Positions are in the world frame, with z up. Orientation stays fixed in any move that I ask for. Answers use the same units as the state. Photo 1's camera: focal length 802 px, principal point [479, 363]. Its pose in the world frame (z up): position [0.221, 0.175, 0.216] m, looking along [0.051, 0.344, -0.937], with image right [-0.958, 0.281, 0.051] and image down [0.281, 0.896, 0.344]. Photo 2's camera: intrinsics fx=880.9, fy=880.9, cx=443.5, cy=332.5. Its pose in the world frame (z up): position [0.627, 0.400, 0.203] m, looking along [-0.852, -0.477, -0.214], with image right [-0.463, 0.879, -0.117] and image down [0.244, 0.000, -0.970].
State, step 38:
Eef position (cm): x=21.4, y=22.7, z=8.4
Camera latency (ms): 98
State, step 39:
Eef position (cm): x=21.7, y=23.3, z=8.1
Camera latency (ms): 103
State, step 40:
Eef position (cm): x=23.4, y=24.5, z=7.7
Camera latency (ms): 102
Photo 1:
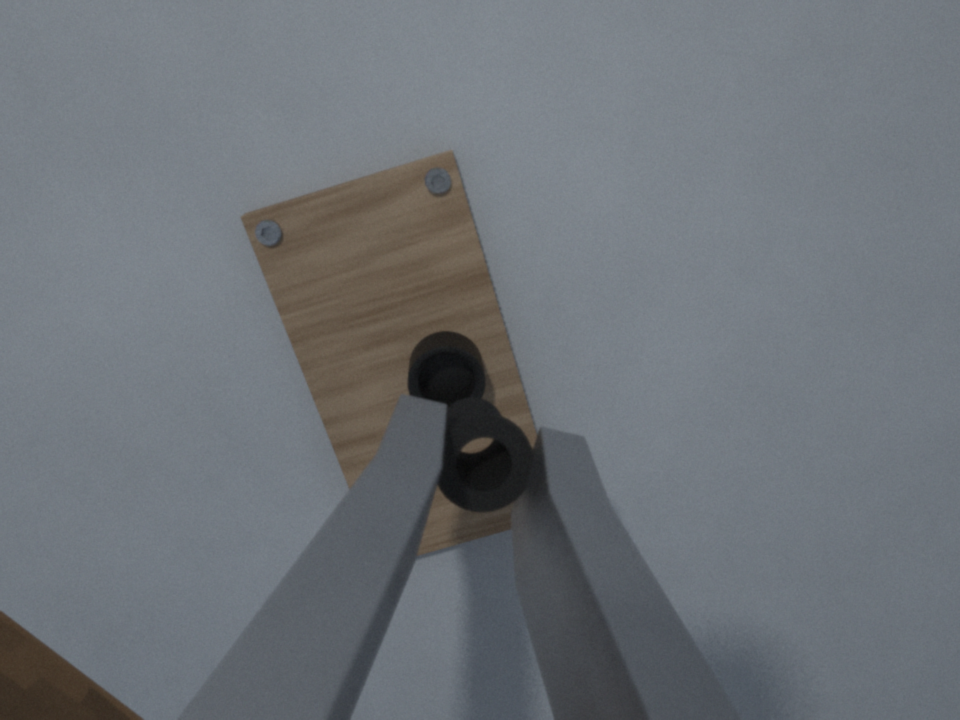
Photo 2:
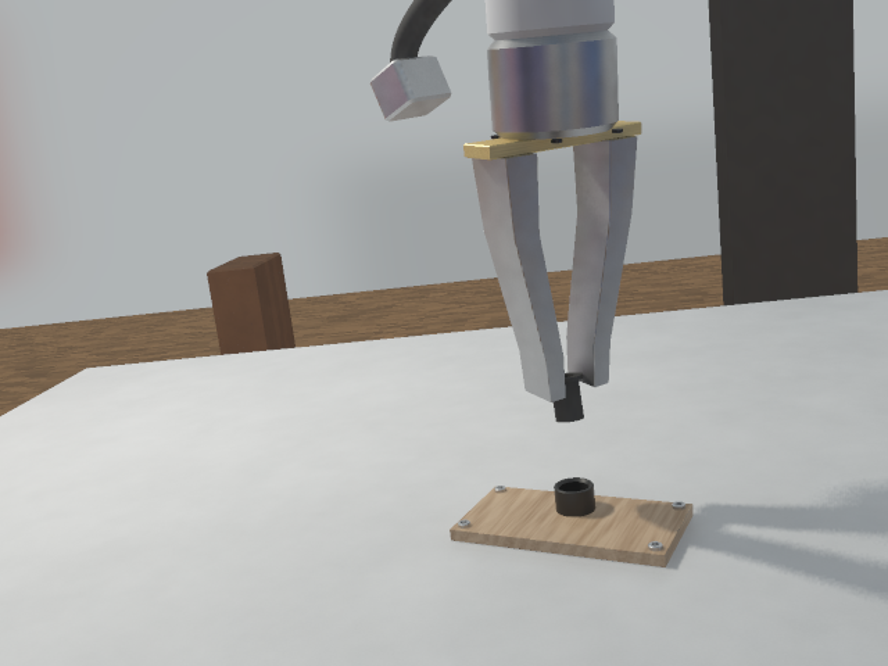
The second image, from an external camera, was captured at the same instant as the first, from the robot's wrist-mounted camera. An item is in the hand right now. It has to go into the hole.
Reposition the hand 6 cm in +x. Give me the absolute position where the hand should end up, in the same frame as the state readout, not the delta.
x=29.4, y=24.5, z=7.7
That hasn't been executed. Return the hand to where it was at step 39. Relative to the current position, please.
x=-1.7, y=-1.2, z=0.4
